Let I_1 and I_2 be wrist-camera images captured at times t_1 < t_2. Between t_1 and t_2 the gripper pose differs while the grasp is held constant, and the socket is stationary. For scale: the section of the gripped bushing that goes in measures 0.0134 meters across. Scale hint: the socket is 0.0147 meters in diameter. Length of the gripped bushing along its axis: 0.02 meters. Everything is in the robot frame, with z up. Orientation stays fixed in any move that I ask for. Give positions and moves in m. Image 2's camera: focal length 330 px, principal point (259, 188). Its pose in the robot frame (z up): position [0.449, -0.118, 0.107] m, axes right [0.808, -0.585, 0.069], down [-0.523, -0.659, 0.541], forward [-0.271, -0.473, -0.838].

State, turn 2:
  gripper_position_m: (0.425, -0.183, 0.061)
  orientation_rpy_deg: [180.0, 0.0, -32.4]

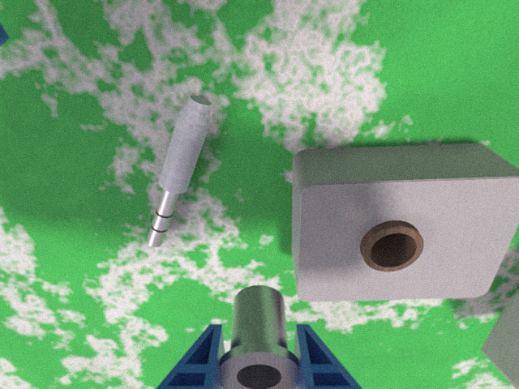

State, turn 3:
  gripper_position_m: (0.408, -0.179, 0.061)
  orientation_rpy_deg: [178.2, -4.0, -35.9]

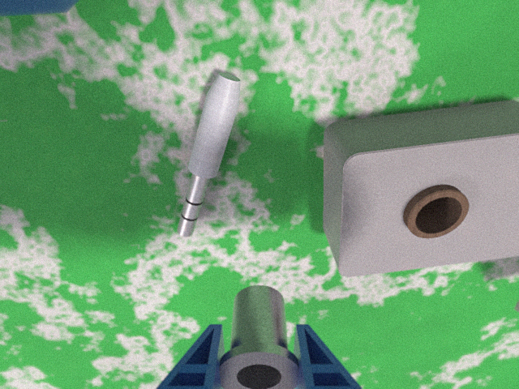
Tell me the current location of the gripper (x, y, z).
(0.408, -0.179, 0.061)
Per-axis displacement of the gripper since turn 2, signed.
(-0.017, 0.004, 0.000)
